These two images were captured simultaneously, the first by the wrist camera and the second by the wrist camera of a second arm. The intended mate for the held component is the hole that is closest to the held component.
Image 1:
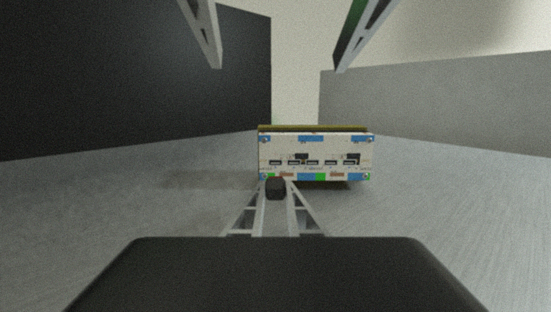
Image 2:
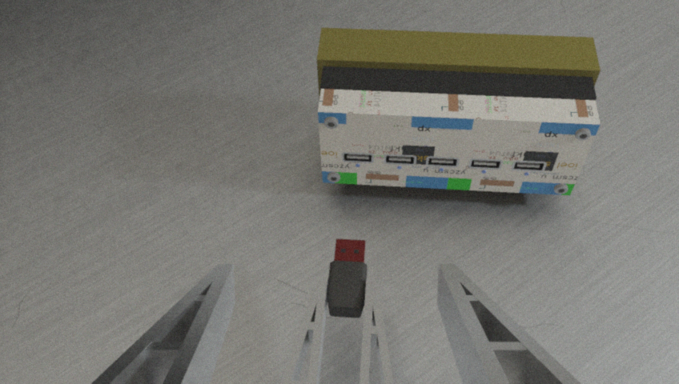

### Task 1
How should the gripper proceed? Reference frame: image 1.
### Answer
It's lined up and straight, so guide it straight in.

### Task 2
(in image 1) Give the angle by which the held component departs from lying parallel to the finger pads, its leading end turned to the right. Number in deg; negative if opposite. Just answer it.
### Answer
0
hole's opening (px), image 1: [275, 162]
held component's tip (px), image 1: [275, 178]
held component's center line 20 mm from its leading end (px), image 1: [275, 188]
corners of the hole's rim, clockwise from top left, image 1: [269, 160], [281, 160], [281, 164], [269, 164]
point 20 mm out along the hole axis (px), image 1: [275, 168]
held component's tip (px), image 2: [350, 242]
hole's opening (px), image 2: [357, 157]
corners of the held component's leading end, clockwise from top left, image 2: [336, 238], [365, 239], [365, 245], [336, 244]
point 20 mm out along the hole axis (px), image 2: [354, 193]
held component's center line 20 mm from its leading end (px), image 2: [347, 285]
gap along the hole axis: 44.8 mm
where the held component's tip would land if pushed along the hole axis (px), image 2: [358, 157]
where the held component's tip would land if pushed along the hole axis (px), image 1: [275, 162]
